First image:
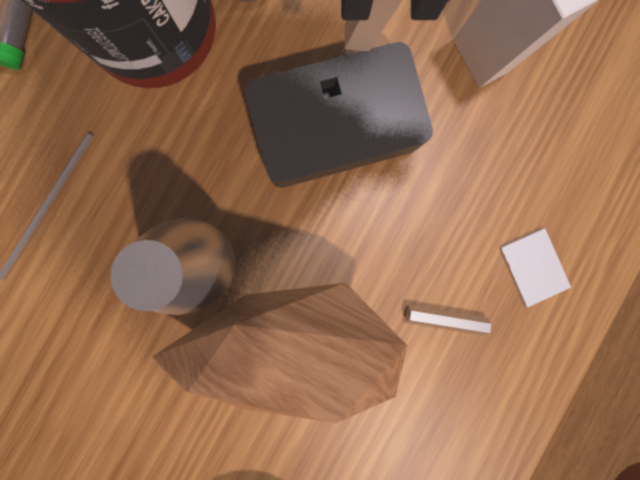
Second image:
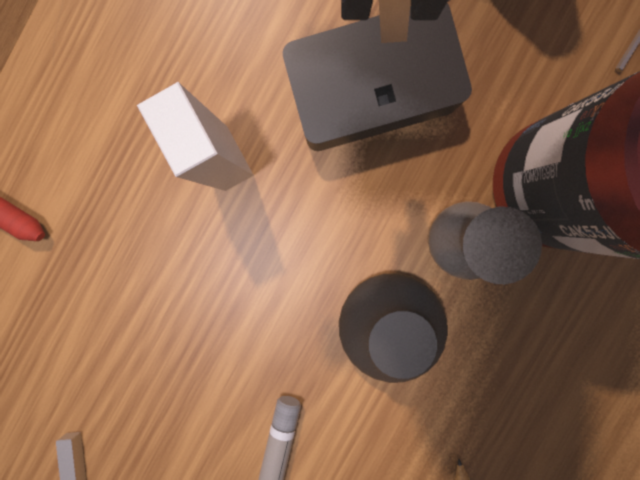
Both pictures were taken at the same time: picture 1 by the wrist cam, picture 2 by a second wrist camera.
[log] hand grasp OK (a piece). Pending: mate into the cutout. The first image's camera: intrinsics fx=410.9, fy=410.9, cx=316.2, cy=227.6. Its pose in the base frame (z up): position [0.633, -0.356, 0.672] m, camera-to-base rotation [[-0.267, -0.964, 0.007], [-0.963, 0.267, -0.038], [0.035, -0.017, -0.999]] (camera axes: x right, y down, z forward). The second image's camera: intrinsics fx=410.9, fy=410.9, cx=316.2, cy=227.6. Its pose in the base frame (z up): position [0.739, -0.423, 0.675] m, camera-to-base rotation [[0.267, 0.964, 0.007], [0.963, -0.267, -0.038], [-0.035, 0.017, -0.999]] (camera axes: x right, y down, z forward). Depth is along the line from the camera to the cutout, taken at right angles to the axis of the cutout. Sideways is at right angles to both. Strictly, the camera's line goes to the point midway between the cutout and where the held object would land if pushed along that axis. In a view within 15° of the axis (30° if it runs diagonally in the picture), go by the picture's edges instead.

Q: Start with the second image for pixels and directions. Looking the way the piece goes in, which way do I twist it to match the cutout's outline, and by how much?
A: Counterclockwise, 15°
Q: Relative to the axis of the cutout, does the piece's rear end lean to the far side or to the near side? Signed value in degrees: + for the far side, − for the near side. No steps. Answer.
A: -4
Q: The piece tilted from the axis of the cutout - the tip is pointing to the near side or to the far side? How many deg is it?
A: Far side, 4 degrees
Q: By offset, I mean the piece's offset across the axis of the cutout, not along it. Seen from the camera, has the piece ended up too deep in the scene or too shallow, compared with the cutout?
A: Too deep
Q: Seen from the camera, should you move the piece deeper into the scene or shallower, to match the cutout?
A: Shallower
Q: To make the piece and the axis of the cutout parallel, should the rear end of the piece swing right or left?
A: Right
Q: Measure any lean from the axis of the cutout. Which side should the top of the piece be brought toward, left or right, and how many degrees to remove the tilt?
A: Right, 7°
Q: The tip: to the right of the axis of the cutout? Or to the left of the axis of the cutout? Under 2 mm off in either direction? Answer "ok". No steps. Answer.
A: Left
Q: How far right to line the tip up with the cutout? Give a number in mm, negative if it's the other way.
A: 5
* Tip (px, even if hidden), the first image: x=356, y=38
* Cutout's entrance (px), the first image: x=330, y=87
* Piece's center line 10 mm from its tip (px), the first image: x=366, y=21
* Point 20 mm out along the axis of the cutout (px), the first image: x=334, y=69
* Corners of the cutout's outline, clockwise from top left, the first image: x=319, y=81, x=337, y=76, x=342, y=94, x=324, y=99
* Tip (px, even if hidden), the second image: x=394, y=29
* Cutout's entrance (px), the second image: x=385, y=95
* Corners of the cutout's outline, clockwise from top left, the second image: x=373, y=88, x=391, y=83, x=396, y=101, x=378, y=106
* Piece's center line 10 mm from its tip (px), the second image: x=394, y=14
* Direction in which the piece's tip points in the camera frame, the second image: [0.18, -0.04, 0.98]
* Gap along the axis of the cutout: 54 mm
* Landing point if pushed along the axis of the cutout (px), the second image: x=375, y=86
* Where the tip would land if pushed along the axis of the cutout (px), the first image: x=340, y=96
